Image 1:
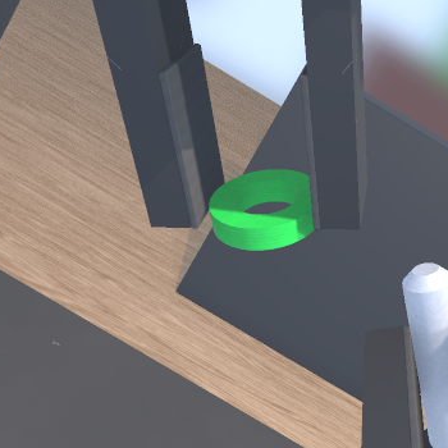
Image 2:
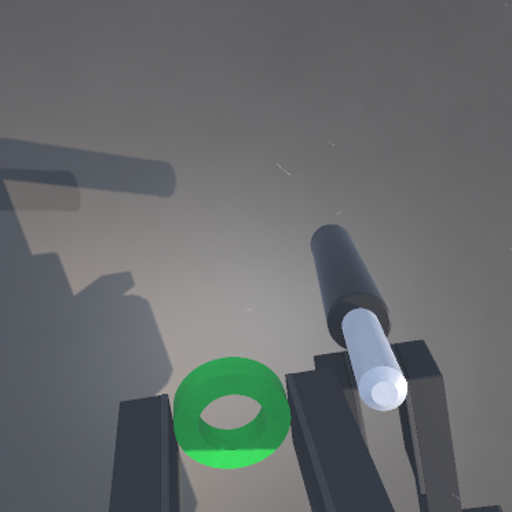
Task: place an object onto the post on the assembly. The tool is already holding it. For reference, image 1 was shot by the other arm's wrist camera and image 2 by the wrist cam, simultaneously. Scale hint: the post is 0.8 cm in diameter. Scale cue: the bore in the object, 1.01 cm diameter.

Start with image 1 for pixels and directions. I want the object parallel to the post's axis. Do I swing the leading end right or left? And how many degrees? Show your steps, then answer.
Leading end at (269, 218)
10 mm back along its center line: (262, 165)
If it were straight, that would be at (255, 160)
The difference has a component of 7.1 px right
At about 6.59 px/mm, that's 7.1 / 6.59 = 1.1 mm
Its tail end leans asin(1.1 / 10) = 6° that way, so its leading end points left
So: 6° right
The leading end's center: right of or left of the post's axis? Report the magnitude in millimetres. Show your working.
Leading end at (269, 218), post at (425, 269)
Gap along the axis ≈ 10.1 mm
Pushed straight on, it lands at (282, 274)
Its miss has a component of 141.5 px left
Scale that way ≈ 6.25 px/mm
Offset = 141.5 / 6.25 = 22.6 mm
So: 22.6 mm left
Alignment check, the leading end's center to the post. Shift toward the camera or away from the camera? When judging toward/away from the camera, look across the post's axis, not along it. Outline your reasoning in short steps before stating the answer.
Image 1: leading end at (269, 218), post at (425, 269)
Image 2: leading end at (229, 403), post at (384, 393)
Let g be the gap along the axis, d the offset away from image 1's camera, and s the offset to the right in image 1
s ≈ -22.7 mm
In image 1 it looks 12.2 mm out along the axis: 0.9 g + 0.44 d + 0.06 s = 12.2
In image 2 it looks -4.7 mm out along the axis: 0.46 g - 0.89 d = -4.7
Solving: g = 10.0 mm, d = 10.4 mm
So: toward
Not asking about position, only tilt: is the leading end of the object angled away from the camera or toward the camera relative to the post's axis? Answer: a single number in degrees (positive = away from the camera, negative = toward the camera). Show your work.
If it were straight, the object would be seen about 72° from end-on
It's seen about 56° from end-on
Its tail end leans 72 - 56 = 16° toward the camera, so its leading end points away from the camera
So: 16
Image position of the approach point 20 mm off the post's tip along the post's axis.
(405, 147)
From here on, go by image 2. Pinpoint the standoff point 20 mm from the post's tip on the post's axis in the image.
(410, 465)
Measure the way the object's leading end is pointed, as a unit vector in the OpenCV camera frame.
[-0.08, -0.34, 0.94]
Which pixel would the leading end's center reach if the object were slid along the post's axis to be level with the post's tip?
(234, 374)
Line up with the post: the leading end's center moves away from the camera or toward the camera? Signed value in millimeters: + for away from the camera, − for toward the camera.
4.7
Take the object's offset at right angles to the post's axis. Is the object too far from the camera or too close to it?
Too close to the camera, by 4.7 mm.
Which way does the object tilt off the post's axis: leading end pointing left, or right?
left
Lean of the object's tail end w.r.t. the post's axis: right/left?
right
